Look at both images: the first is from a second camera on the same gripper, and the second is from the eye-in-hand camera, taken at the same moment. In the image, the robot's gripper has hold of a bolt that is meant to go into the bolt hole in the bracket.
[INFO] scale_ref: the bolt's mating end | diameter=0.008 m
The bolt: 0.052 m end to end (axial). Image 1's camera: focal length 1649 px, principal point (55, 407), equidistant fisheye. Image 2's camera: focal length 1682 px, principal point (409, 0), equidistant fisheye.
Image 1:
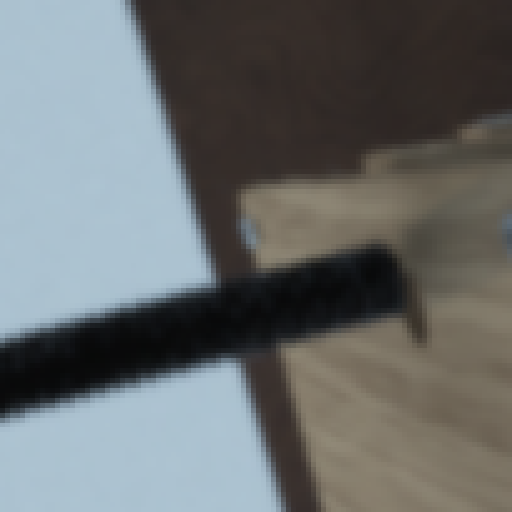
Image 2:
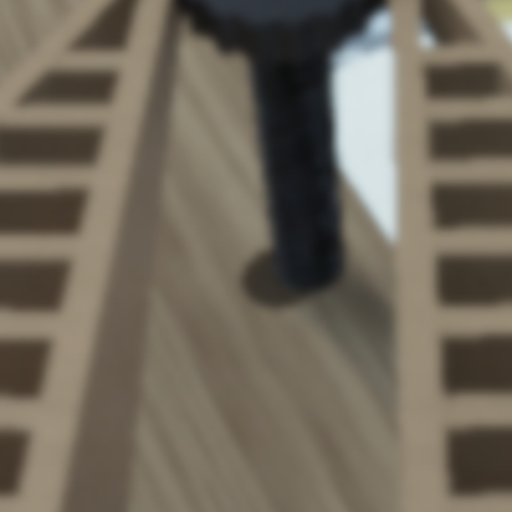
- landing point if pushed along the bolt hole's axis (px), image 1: (406, 273)
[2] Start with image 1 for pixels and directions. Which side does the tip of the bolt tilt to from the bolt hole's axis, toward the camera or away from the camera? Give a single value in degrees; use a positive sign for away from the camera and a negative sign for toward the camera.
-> 7
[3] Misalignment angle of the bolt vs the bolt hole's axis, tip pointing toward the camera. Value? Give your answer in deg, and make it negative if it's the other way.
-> -7
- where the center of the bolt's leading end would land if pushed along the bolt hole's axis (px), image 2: (311, 274)
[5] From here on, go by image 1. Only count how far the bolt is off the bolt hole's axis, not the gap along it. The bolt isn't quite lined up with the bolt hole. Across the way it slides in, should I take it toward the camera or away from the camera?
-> away
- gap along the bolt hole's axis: 2 mm
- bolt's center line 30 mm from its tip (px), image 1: (90, 356)
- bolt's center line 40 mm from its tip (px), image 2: (287, 25)
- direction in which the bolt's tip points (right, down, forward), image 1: [0.95, -0.26, 0.19]
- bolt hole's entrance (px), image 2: (280, 276)
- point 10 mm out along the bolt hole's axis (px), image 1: (313, 332)
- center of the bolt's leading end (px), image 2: (309, 264)
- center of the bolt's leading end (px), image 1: (389, 278)
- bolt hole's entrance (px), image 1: (410, 304)
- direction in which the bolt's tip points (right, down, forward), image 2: [0.00, 0.65, 0.76]
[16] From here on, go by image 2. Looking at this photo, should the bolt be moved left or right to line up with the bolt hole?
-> It should be moved left.
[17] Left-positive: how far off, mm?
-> -3 mm
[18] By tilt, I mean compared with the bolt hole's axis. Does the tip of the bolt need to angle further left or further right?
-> Further right
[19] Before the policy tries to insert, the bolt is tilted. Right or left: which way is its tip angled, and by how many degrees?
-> Left, 4 degrees
